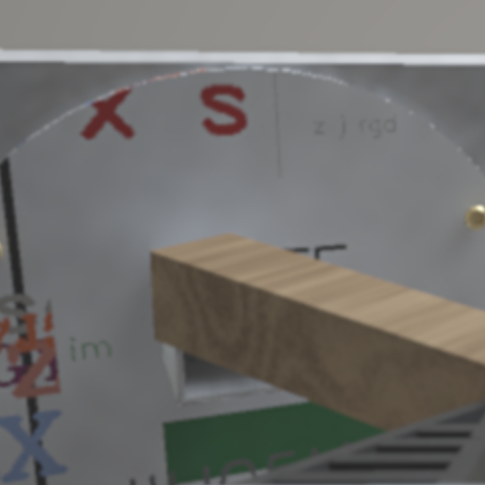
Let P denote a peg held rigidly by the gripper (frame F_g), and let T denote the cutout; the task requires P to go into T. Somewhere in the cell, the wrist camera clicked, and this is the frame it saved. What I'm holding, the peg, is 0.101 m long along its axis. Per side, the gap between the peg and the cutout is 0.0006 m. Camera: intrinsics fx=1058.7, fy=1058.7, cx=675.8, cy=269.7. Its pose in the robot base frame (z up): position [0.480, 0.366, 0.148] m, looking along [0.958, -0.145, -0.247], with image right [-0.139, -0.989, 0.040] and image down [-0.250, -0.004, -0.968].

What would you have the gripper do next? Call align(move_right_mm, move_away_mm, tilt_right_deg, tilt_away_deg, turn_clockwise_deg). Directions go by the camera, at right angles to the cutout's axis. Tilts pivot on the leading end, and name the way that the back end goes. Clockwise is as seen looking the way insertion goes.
align(1.2, 15.7, -28, -17, 0)
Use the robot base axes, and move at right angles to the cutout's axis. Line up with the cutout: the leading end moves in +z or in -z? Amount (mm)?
14 mm -z
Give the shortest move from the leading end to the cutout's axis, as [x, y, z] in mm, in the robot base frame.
[2.4, -6.0, -14.3]
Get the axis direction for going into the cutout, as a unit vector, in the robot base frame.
[0.93, 0.38, 0.00]
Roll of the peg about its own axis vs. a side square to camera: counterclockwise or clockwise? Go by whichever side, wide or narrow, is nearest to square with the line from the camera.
counterclockwise
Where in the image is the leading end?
[193, 284]
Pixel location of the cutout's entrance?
[233, 348]
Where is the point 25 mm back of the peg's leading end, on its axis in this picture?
[293, 320]
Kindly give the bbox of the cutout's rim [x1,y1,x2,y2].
[179, 299, 283, 398]
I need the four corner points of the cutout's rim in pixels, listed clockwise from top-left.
[179, 309], [279, 299], [283, 385], [186, 398]
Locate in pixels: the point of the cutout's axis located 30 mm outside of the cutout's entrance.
[260, 402]
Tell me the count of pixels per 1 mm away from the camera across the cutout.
5.0
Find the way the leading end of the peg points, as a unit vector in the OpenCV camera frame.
[-0.87, -0.23, 0.43]
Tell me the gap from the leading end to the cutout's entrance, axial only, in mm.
5
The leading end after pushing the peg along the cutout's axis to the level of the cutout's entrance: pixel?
[189, 278]
